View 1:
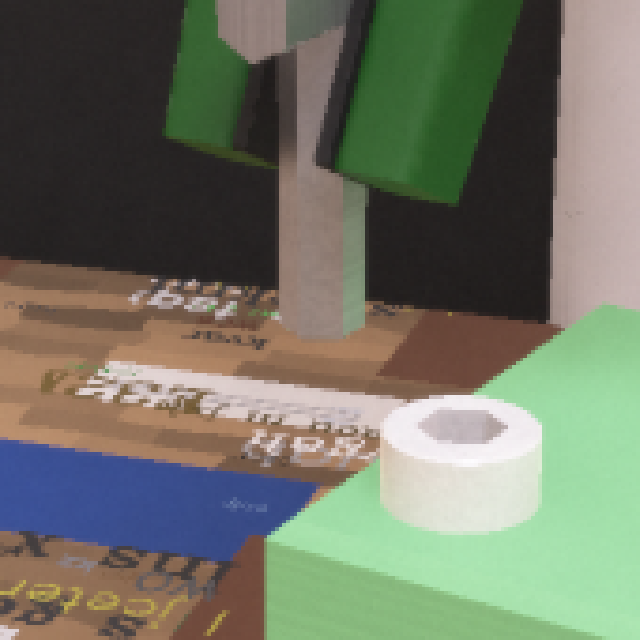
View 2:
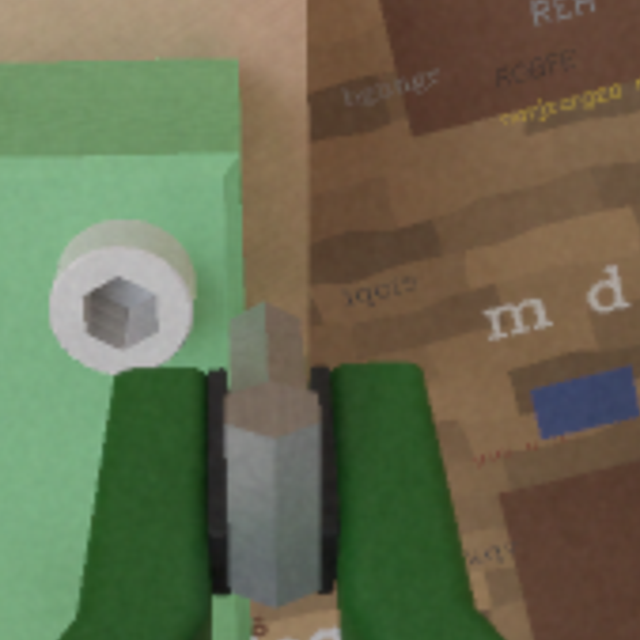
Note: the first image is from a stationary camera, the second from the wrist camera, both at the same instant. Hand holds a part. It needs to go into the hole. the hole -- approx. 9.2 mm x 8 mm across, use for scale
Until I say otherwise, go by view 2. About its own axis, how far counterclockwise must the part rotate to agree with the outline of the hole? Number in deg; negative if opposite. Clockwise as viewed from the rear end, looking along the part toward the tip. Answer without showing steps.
0

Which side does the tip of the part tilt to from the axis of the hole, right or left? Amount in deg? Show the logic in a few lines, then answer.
Tip at (264, 334)
30 mm back along its center line: (272, 509)
If it were straight, that would be at (272, 509)
The difference has a component of 0.0 px right
At about 12.09 px/mm, that's 0.0 / 12.09 = 0.0 mm
Its rear end leans asin(0.0 / 30) = 0° that way
So: 0 deg

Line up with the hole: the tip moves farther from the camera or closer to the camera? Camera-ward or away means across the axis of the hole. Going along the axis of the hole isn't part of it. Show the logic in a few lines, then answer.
View 2: tip at (264, 334), hole at (120, 314)
View 1: tip at (322, 328), hole at (462, 426)
Let g be the gap along the axis, d the offset away from view 2's camera, and s the offset to the right in view 2
s ≈ 15.3 mm
In view 2 it looks -0.1 mm out along the axis: 0.47 g + 0.88 d - 0.1 s = -0.1
In view 1 it looks 9.2 mm out along the axis: 0.91 g + 0.34 d + 0.23 s = 9.2
Solving: g = 7.0 mm, d = -2.1 mm
So: Farther
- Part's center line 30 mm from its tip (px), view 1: (322, 25)
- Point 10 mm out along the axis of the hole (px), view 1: (465, 329)
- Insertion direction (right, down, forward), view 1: [-0.02, 0.90, 0.44]
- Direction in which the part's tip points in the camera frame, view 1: [-0.02, 0.90, 0.44]
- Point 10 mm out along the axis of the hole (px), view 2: (113, 360)
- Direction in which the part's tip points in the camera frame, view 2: [-0.02, -0.39, 0.92]
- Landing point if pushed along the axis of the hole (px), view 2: (263, 303)
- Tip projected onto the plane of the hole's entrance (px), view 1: (322, 395)

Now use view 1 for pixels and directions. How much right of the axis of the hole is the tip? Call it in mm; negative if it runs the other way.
-13.7

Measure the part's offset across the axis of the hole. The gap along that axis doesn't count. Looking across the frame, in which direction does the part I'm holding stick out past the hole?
To the left.
